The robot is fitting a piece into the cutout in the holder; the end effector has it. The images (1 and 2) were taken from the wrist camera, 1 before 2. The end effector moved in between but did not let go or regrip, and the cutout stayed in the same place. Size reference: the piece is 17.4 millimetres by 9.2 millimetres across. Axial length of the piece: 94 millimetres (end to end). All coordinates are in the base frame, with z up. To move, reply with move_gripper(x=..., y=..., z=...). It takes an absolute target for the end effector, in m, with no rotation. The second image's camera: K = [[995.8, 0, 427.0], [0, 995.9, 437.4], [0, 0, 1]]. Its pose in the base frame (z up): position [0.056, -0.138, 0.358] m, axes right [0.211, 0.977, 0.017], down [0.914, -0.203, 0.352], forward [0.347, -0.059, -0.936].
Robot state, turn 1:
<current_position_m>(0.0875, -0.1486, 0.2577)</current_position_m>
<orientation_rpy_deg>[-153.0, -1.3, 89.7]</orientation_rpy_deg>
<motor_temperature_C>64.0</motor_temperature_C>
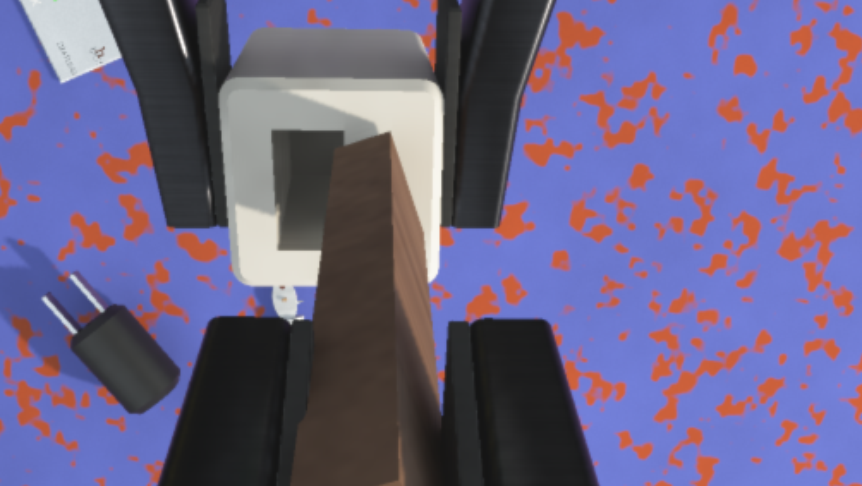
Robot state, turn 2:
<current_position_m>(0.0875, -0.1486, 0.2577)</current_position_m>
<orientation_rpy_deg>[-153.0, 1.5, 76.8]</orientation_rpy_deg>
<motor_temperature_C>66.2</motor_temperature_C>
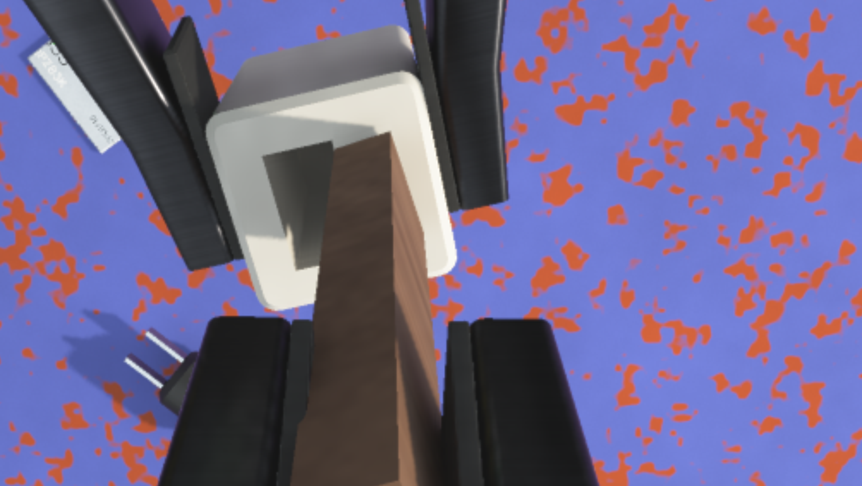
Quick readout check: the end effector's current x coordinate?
0.0875
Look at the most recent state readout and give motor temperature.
66.2 C
